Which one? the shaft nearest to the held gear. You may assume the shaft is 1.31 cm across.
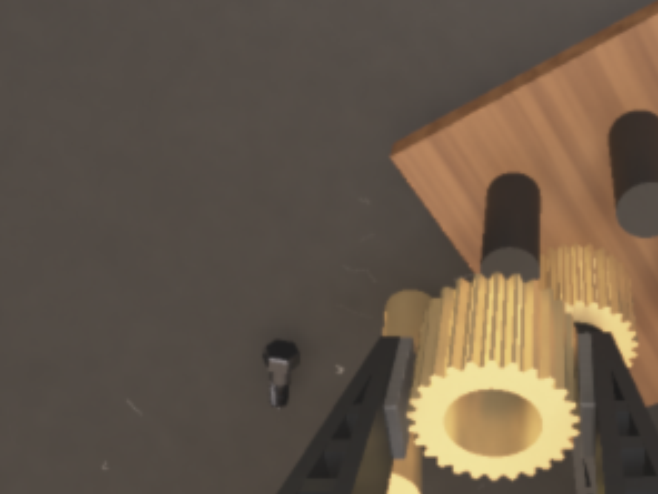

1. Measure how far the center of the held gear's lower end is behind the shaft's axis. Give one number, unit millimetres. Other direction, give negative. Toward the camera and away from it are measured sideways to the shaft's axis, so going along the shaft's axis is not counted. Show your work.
Leading end at (498,334), shaft at (509,272)
Gap along the axis ≈ 26.5 mm
Pushed straight on, it lands at (502,252)
Its miss has a component of 20.0 px toward the viewer
Scale that way ≈ 3.81 px/mm
Offset = 20.0 / 3.81 = 5.2 mm
Answer: -5.2

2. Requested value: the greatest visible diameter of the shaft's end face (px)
61 px

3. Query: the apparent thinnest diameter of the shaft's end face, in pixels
48 px

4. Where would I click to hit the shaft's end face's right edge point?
(540,273)

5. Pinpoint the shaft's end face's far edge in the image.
(508,296)

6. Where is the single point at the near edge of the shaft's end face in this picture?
(511,247)

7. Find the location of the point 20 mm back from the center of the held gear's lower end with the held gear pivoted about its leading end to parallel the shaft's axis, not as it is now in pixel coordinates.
(493,410)
